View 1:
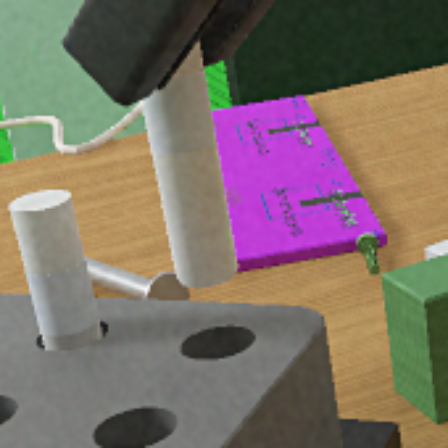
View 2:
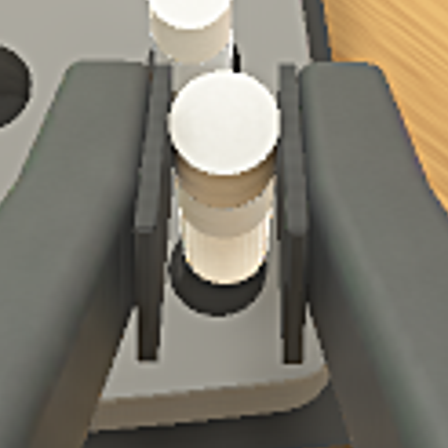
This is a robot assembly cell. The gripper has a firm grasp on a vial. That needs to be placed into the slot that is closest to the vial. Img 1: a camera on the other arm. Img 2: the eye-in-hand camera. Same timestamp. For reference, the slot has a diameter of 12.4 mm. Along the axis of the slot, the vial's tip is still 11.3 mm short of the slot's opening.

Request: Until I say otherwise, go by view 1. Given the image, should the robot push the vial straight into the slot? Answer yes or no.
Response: Yes. It's lined up and straight, so guide it straight in.
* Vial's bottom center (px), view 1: (208, 276)
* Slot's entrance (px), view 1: (217, 342)
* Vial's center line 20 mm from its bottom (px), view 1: (186, 156)
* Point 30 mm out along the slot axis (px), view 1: (185, 166)
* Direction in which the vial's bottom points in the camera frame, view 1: [0.12, 0.89, 0.43]
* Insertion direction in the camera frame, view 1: [0.12, 0.89, 0.43]
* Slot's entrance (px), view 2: (217, 268)
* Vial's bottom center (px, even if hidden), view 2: (225, 245)
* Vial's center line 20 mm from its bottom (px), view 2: (224, 197)
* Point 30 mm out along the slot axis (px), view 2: (216, 202)
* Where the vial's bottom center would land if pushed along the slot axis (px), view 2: (225, 267)
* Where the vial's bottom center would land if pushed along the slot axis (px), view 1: (219, 340)
